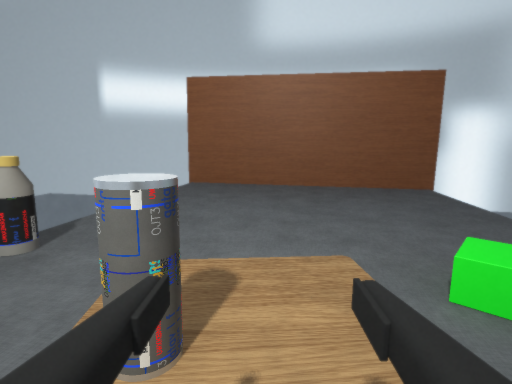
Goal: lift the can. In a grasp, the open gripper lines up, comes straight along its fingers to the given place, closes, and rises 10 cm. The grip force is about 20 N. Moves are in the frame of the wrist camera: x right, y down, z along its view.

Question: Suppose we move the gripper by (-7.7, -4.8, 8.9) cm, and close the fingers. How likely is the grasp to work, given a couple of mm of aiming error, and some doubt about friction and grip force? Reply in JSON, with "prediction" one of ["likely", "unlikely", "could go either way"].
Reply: {"prediction": "could go either way"}
